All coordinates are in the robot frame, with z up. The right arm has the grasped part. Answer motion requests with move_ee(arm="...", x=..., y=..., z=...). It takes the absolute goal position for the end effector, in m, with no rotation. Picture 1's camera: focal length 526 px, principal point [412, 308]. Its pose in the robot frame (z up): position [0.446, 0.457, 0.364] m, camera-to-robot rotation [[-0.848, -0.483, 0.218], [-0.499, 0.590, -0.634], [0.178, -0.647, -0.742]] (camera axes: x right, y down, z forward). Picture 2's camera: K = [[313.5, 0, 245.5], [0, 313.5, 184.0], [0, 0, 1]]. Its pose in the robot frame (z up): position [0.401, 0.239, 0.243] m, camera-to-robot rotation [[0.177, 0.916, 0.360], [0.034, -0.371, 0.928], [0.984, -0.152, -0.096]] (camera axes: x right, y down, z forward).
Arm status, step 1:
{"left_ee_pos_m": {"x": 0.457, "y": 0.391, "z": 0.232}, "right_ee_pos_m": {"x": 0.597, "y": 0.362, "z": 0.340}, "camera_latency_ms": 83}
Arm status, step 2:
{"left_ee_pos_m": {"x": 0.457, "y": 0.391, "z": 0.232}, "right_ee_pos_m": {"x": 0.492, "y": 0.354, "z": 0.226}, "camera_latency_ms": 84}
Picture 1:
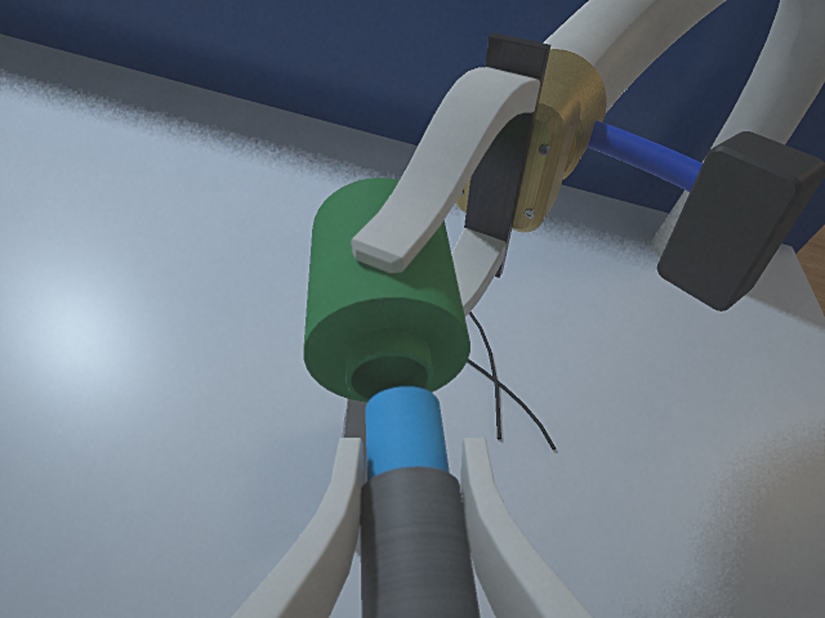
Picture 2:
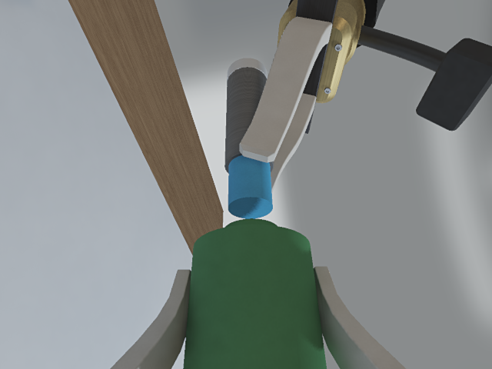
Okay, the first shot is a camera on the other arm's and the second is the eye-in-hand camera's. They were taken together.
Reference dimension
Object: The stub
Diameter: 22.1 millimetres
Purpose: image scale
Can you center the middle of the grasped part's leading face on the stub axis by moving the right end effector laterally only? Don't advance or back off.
move_ee(arm="right", x=0.489, y=0.352, z=0.226)
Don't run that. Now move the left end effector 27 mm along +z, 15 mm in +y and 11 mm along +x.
move_ee(arm="left", x=0.468, y=0.406, z=0.259)
